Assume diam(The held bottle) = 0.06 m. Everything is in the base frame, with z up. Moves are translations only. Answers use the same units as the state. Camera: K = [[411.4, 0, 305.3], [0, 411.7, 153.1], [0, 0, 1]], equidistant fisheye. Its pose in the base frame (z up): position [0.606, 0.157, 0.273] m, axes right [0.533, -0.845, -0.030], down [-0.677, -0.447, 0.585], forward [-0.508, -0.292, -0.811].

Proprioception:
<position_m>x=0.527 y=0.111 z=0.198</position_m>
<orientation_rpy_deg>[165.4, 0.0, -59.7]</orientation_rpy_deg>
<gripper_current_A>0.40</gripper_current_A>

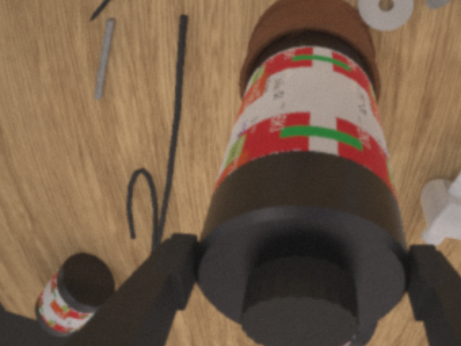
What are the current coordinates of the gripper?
x=0.527 y=0.111 z=0.198
